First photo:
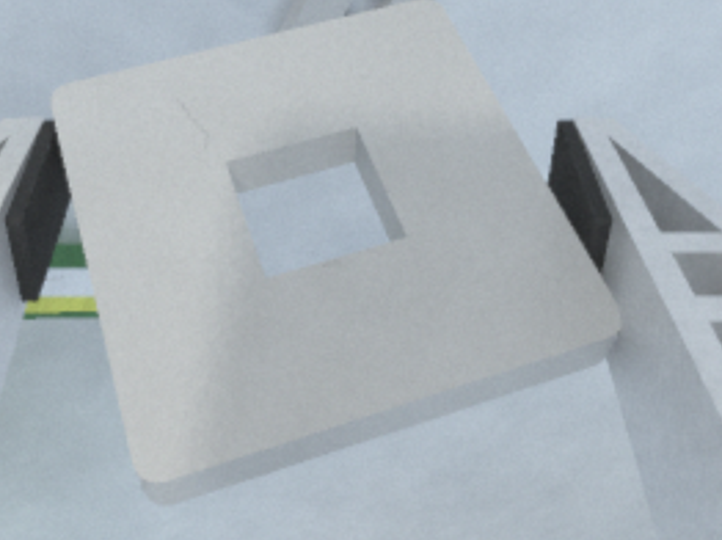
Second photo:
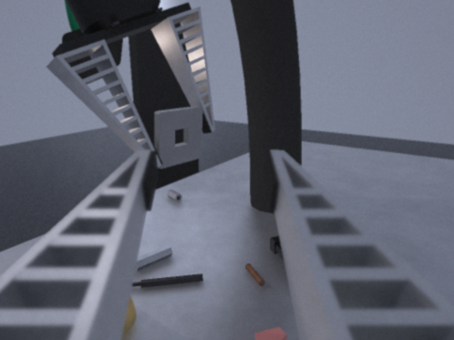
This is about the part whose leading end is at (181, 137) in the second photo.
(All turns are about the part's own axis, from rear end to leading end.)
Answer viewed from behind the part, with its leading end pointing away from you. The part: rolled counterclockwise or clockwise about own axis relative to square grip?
counterclockwise

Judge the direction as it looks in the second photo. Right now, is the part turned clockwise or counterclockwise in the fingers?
clockwise

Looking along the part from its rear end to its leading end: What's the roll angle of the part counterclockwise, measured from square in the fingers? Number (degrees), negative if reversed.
18
